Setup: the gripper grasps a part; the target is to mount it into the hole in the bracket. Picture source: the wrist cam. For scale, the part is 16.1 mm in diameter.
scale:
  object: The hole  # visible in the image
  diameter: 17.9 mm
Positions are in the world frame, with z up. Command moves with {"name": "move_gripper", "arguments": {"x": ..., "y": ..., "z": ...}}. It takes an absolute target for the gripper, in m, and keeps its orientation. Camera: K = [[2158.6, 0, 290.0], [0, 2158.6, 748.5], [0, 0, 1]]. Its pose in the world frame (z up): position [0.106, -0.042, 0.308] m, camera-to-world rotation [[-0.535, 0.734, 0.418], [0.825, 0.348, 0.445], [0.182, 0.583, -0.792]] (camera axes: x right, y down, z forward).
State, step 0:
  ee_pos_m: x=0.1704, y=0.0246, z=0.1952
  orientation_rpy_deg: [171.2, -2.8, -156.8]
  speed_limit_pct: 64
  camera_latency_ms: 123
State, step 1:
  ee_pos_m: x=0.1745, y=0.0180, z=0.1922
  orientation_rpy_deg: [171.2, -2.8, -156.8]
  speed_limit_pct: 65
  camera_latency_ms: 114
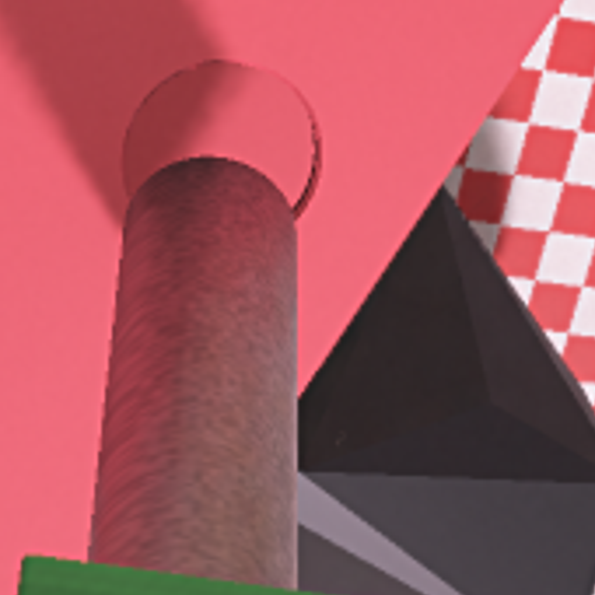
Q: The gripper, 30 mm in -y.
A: {"name": "move_gripper", "arguments": {"x": 0.1745, "y": -0.0120, "z": 0.1922}}
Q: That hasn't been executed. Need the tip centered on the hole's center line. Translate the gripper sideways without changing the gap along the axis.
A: {"name": "move_gripper", "arguments": {"x": 0.1688, "y": 0.0165, "z": 0.1922}}
